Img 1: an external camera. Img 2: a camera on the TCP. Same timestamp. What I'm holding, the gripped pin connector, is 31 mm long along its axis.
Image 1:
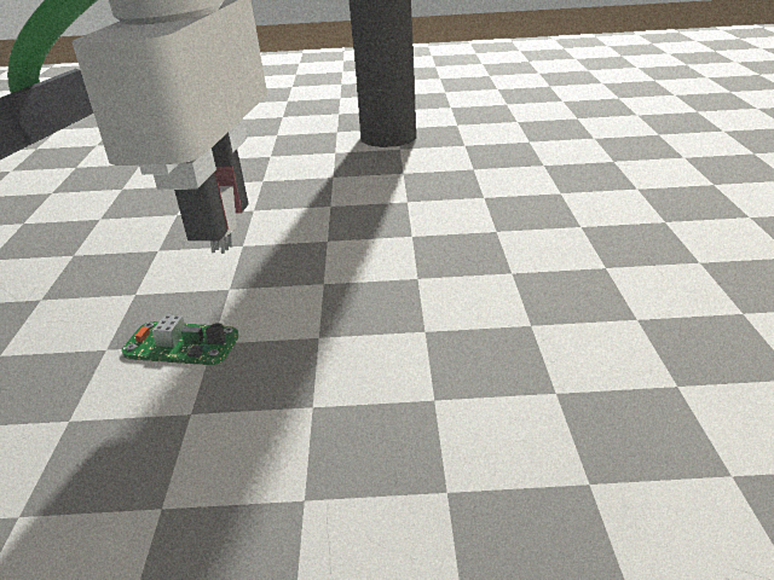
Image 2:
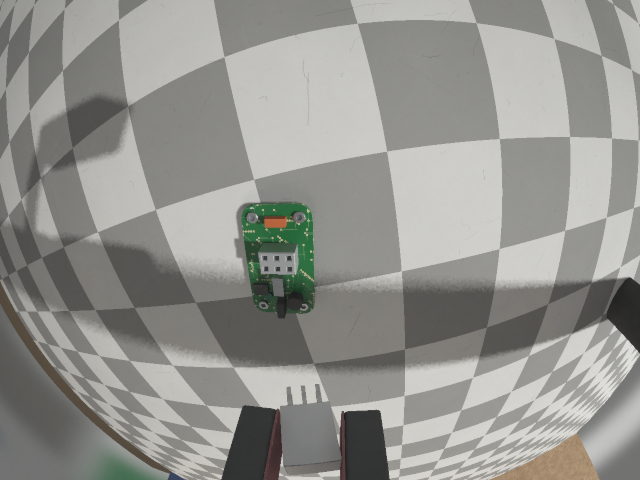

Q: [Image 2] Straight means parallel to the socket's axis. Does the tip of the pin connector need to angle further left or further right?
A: Further right
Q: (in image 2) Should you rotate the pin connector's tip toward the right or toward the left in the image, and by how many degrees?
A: Toward the right, 10°
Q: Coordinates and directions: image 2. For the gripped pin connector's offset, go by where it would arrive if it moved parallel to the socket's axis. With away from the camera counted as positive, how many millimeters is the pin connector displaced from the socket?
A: 28 mm
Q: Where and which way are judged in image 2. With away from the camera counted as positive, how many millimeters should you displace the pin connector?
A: -28 mm
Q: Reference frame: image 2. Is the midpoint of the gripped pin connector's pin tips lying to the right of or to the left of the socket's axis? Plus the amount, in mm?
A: right, 20 mm
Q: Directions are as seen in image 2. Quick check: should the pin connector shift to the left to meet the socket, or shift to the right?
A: It should shift to the left.
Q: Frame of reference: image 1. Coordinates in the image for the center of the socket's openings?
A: [167, 322]
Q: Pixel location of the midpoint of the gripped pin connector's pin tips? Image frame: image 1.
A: [222, 249]
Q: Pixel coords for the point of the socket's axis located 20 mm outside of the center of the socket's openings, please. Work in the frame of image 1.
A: [159, 290]
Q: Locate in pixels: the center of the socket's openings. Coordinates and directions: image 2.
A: [276, 264]
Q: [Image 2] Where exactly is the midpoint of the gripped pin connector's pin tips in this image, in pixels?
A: [303, 390]
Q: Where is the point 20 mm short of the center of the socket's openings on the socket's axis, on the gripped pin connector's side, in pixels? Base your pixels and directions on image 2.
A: [266, 291]
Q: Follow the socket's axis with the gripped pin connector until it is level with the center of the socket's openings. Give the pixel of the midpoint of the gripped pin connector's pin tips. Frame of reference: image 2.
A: [310, 323]
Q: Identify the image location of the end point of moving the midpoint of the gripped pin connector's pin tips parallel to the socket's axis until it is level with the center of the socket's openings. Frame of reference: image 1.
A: [234, 312]
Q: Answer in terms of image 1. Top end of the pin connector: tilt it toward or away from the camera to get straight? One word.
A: toward
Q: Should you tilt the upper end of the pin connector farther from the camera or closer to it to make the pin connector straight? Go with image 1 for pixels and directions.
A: closer
